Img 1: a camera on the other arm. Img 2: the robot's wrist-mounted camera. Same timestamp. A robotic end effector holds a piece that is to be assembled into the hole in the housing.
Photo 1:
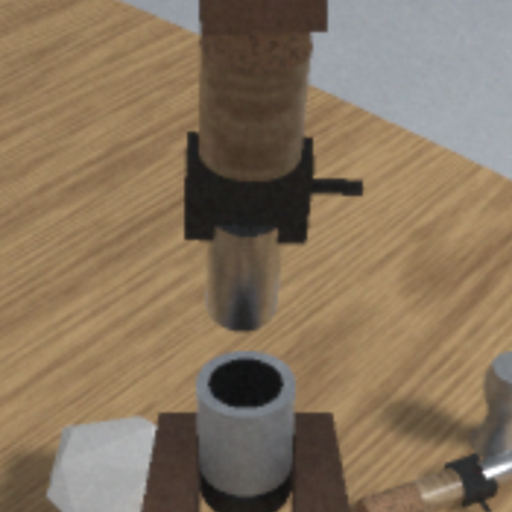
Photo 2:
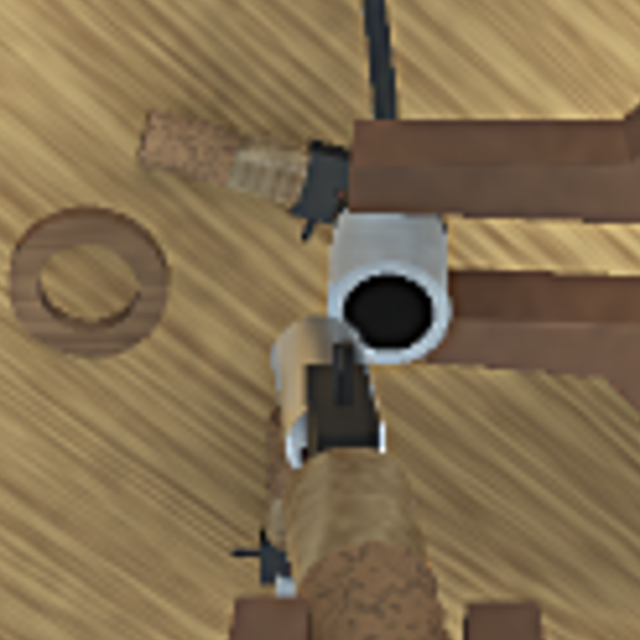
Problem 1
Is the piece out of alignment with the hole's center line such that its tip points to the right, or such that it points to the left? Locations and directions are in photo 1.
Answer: left
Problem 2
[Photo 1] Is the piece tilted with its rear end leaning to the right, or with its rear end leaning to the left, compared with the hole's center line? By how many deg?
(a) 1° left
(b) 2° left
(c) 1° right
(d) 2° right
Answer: d
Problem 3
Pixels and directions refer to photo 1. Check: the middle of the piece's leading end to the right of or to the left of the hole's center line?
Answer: left
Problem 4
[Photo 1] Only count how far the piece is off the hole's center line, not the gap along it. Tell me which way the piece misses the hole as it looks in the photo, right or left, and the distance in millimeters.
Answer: Left, 1 millimeter
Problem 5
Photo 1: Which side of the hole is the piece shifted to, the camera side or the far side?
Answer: The far side, 8 mm.
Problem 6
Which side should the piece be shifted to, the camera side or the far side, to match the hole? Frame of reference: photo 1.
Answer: The camera side, 8 mm.
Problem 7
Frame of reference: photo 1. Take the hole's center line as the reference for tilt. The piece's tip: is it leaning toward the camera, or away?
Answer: away
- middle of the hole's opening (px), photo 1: [245, 382]
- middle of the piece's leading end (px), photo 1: [241, 306]
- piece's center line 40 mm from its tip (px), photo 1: [253, 87]
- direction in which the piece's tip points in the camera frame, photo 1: [-0.04, 0.74, 0.67]
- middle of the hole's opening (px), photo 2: [388, 313]
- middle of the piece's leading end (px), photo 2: [317, 352]
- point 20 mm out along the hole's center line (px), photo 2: [386, 407]
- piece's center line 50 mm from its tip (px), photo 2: [371, 620]
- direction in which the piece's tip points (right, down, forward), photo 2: [-0.13, -0.46, 0.88]
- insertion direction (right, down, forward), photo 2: [0.01, -0.49, 0.87]
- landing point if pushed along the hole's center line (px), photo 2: [320, 315]
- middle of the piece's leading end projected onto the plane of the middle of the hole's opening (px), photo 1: [241, 347]
